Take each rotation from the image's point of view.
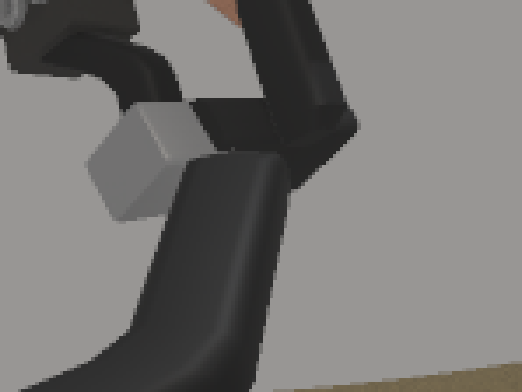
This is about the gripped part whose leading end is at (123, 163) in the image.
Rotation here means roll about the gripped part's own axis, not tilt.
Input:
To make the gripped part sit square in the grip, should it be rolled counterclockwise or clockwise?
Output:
clockwise
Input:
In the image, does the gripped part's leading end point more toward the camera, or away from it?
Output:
toward
